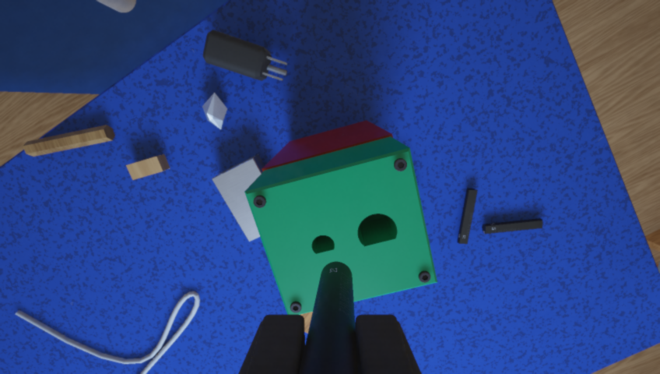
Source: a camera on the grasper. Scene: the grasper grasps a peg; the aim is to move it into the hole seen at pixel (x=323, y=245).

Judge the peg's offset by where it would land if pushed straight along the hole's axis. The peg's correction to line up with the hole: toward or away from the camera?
Away

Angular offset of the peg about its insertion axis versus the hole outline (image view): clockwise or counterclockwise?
clockwise

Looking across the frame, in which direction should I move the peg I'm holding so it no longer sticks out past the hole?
To the left.

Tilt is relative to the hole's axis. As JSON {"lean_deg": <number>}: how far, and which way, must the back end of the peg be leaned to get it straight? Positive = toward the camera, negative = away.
{"lean_deg": -11}

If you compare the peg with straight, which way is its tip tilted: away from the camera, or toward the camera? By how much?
Away from the camera, 11 degrees

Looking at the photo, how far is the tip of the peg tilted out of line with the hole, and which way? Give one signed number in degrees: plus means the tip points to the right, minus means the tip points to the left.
3°

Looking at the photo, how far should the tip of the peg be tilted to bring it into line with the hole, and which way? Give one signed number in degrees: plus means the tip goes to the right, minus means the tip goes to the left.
-3°
